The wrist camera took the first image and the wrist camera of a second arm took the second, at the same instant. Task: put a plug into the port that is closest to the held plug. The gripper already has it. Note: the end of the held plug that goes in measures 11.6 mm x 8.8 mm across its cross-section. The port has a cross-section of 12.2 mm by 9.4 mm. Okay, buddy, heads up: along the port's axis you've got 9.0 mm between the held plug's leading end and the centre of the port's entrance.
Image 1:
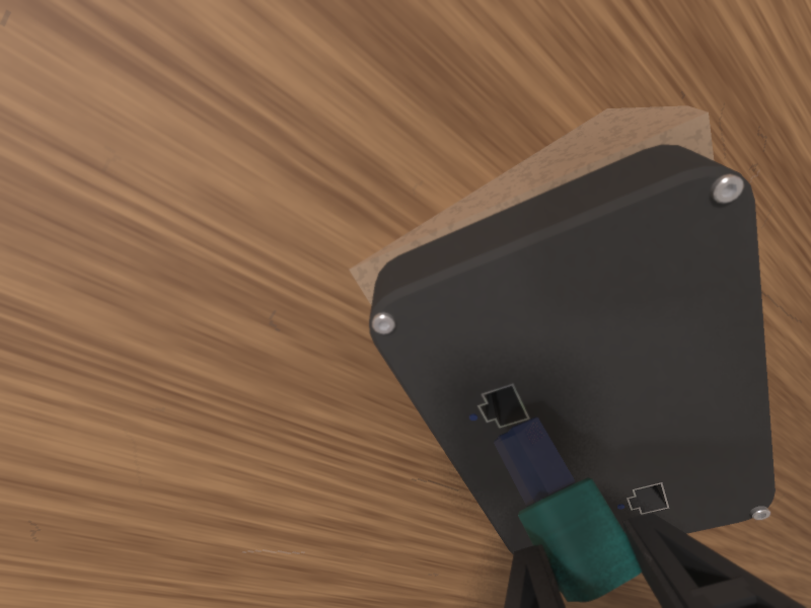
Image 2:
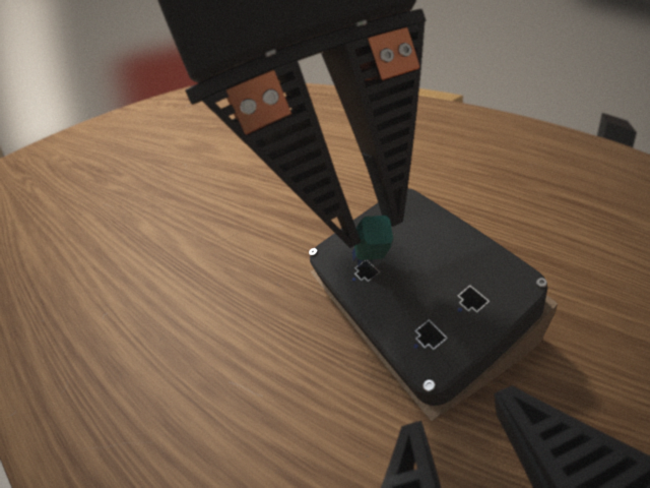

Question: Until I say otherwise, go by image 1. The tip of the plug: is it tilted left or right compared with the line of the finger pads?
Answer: Left

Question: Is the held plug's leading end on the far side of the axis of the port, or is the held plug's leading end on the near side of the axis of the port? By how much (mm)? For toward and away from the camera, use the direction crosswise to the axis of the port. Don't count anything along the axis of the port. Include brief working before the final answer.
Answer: Image 1: tip at [516, 429], port at [505, 406]
Image 2: tip at [362, 256], port at [367, 270]
Let g be the gap along the axis, d the offset away from image 1's camera, and s the offset to the right in image 1
s ≈ 1.2 mm
In image 1 it looks 5.5 mm out along the axis: 0.73 g + 0.69 d = 5.5
In image 2 it looks 7.3 mm out along the axis: 0.67 g - 0.74 d + 0.07 s = 7.3
Solving: g = 9.0 mm, d = -1.6 mm
=> 1.6 mm to the near side

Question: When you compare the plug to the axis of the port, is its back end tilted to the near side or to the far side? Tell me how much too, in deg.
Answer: 32 degrees to the far side

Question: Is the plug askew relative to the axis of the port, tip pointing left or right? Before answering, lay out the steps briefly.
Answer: Tip at [516, 429]
30 mm back along its center line: [594, 570]
If it were straight, that would be at [550, 565]
The difference has a component of 46.0 px right
At about 5.61 px/mm, that's 46.0 / 5.61 = 8.2 mm
Its back end leans asin(8.2 / 30) = 16° that way, so its tip points left
=> Left

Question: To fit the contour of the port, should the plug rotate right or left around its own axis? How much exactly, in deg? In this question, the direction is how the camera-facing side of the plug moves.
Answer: 27 degrees left

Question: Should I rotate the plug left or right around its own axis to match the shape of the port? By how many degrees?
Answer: 27 degrees left

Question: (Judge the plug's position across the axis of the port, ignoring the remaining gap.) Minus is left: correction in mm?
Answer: -1.2 mm
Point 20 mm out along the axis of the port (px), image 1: [522, 476]
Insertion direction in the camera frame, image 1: [0.02, -0.54, 0.84]
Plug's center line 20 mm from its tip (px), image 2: [371, 241]
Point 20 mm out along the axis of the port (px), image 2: [355, 245]
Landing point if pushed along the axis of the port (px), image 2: [368, 267]
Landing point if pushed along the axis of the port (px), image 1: [509, 401]
